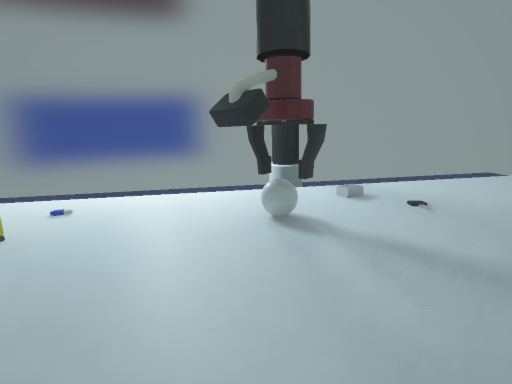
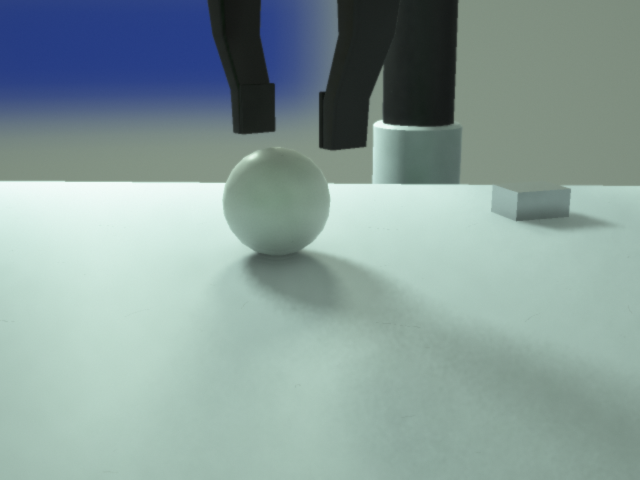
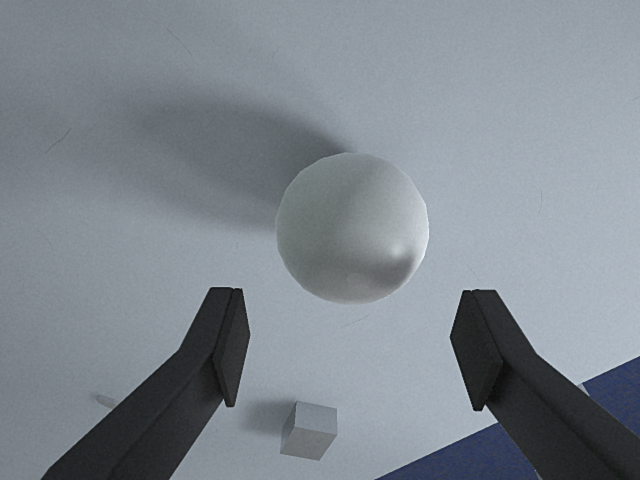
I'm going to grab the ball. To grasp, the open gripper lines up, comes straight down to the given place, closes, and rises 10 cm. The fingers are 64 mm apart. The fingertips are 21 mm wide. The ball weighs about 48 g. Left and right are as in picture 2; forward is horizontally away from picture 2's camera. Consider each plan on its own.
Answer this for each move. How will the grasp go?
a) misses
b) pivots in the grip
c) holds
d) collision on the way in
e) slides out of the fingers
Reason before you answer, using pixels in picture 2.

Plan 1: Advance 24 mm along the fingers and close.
Open fingertips: [260, 178] and [335, 197]
Their height above the table: 33 mm
Way in: clear.
The fingers overlap it by 21 mm from their tips.
Width at the pads: 50 mm
Once gripped, the pads press on it about 10° from head-on.
Weight: about 48 g
Center of mass: [276, 201], 11 mm horizontally from the middle of where it's gripped
The pads can hold that.
Answer: c

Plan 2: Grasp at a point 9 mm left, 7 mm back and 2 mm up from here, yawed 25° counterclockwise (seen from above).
Open fingertips: [222, 132] and [336, 140]
Their height above the table: 59 mm
Way in: clear.
Between the pads: nothing. They close 6 mm short of it.
Answer: a
